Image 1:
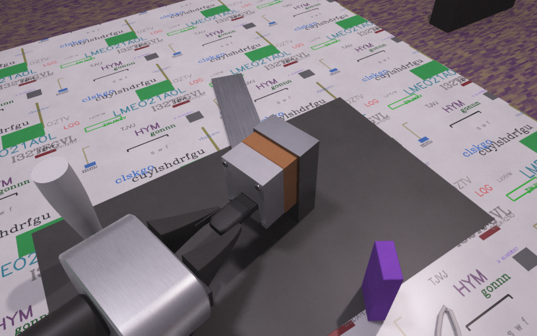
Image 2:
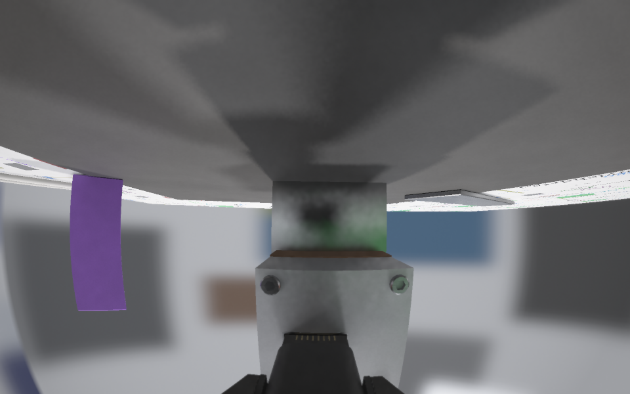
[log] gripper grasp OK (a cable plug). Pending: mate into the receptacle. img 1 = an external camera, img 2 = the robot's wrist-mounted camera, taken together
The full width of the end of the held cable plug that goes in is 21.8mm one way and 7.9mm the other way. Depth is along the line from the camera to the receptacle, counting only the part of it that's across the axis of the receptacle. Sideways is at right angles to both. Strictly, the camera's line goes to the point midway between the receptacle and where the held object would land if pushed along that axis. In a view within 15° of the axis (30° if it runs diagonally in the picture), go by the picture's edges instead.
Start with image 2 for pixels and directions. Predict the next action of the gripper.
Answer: It's lined up and straight, so slide it straight in.
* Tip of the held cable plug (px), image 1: (249, 200)
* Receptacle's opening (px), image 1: (249, 200)
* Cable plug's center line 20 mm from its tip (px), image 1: (234, 213)
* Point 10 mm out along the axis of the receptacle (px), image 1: (242, 206)
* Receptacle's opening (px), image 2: (315, 344)
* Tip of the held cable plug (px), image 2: (315, 344)
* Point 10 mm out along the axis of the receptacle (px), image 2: (315, 358)
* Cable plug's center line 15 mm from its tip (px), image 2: (315, 367)
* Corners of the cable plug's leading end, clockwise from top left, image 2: (285, 334), (346, 335), (345, 353), (285, 352)
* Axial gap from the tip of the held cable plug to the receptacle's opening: 0.2 mm
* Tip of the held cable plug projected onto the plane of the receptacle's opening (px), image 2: (315, 344)
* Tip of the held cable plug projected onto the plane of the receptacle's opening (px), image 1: (249, 200)
